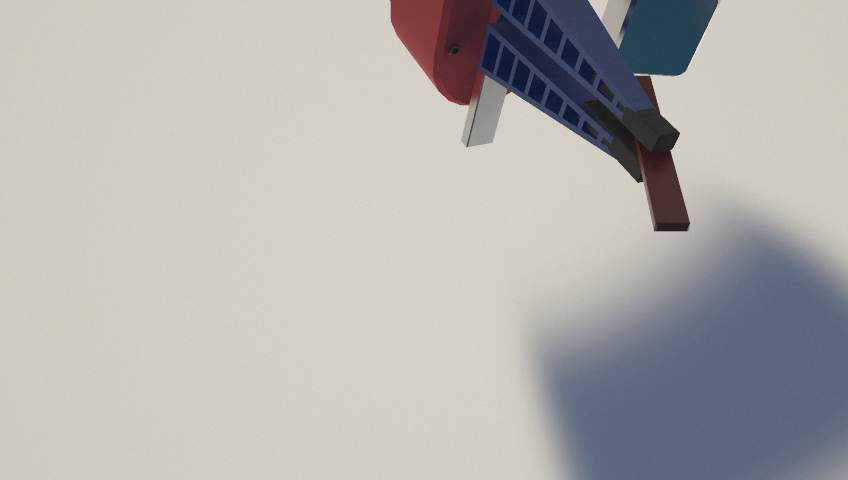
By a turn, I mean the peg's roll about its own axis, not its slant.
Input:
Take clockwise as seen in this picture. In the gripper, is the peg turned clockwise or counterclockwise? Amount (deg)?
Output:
counterclockwise, 13 degrees

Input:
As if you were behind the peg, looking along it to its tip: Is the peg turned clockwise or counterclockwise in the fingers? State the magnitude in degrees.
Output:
clockwise, 13 degrees

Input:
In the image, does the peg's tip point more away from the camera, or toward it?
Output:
toward
